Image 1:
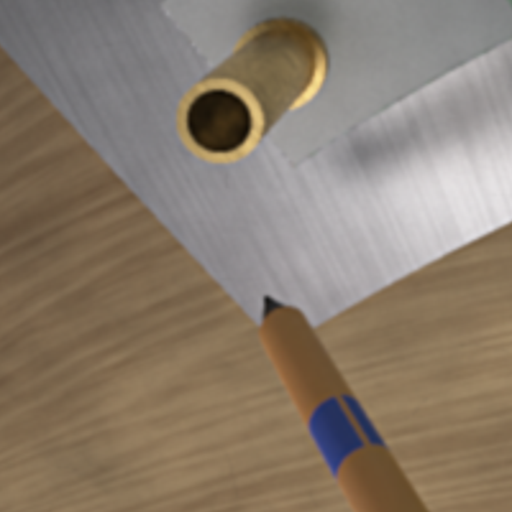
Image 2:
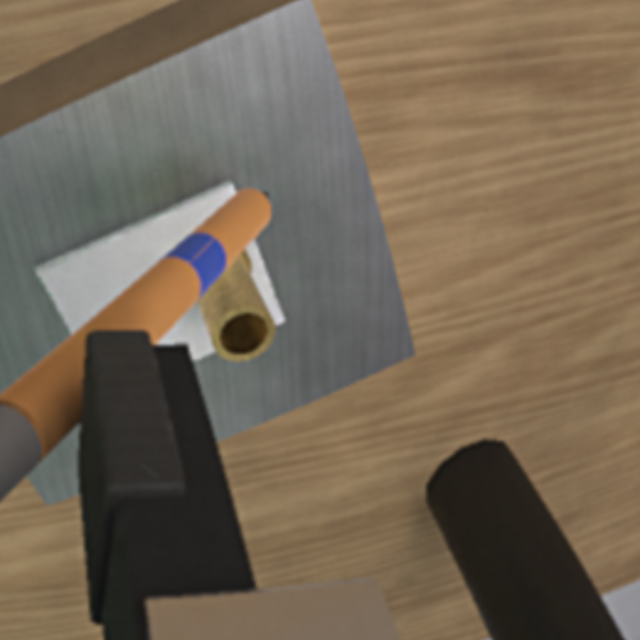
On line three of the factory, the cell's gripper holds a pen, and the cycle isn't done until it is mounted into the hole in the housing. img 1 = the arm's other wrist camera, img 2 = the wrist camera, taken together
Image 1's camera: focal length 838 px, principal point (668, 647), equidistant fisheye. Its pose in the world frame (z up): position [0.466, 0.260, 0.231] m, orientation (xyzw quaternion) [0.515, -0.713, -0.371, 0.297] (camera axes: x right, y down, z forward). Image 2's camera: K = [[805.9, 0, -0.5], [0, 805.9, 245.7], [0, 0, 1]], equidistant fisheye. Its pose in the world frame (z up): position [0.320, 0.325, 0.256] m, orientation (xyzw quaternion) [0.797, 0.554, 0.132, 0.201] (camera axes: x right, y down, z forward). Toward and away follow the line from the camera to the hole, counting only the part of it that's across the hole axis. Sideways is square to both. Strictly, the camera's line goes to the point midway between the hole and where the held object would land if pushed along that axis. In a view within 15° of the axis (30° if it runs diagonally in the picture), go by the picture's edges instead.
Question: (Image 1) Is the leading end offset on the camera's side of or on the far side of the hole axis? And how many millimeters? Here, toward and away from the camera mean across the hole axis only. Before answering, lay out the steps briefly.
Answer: Image 1: leading end at (265, 297), hole at (218, 121)
Image 2: leading end at (265, 194), hole at (243, 334)
Let g be the gap along the axis, d the offset away from image 1's camera, and s the offset to the right in image 1
s ≈ 28.8 mm
In image 1 it looks 18.6 mm out along the axis: 0.51 g + 0.85 d - 0.15 s = 18.6
In image 2 it looks -27.4 mm out along the axis: 0.61 g - 0.21 d - 0.76 s = -27.4
Solving: g = 0.2 mm, d = 26.8 mm
Answer: Far side, 26.8 mm

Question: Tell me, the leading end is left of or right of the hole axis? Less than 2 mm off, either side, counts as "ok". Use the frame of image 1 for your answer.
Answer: Right
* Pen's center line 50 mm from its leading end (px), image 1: (349, 443)
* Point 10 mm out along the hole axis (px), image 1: (196, 143)
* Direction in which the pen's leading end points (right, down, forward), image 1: [-0.57, -0.74, 0.36]
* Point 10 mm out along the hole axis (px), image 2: (253, 356)
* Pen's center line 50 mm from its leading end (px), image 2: (189, 269)
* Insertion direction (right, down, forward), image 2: [0.01, -0.47, 0.88]
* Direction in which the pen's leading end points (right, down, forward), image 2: [0.56, -0.33, 0.77]
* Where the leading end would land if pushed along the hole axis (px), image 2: (265, 193)
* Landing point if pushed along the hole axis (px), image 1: (266, 296)

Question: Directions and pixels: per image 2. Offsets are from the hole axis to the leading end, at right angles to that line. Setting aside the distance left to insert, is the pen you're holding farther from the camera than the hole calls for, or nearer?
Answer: Nearer

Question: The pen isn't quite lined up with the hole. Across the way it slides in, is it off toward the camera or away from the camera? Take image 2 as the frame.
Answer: toward
